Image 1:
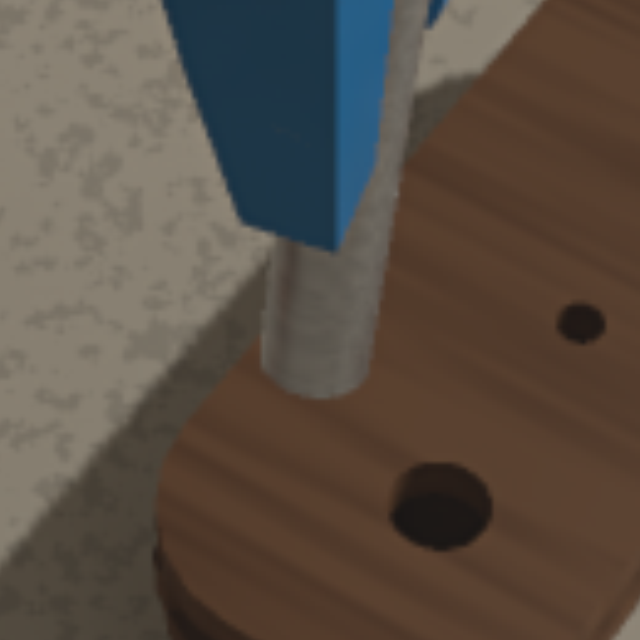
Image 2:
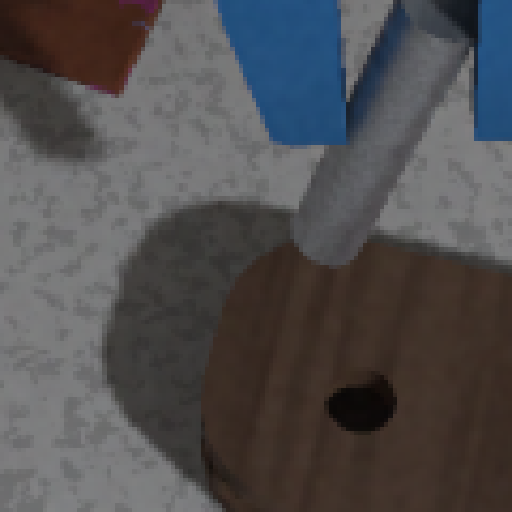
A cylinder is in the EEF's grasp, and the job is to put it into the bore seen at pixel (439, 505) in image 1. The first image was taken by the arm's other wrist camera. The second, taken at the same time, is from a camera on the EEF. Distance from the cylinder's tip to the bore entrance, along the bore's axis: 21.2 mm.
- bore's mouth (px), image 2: (360, 400)
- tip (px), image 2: (327, 233)
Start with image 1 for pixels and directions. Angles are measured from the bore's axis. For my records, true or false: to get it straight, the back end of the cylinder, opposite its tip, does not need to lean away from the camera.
True
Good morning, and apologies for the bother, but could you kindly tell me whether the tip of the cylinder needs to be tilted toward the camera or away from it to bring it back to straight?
Away
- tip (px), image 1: (314, 359)
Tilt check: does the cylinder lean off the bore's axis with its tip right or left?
left
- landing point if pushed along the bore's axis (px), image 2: (315, 329)
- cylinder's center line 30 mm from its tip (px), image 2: (414, 61)
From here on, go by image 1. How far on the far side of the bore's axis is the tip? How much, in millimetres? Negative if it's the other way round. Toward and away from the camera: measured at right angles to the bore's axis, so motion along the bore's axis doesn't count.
-3
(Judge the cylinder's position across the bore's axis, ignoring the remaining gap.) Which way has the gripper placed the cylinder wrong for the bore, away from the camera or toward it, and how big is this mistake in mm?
Toward the camera, 3 mm.
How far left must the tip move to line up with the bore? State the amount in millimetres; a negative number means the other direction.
-10
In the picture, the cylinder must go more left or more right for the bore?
More right
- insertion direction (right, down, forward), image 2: [-0.10, 0.31, 0.94]
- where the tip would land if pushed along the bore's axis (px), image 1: (309, 521)
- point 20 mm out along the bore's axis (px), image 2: (376, 316)
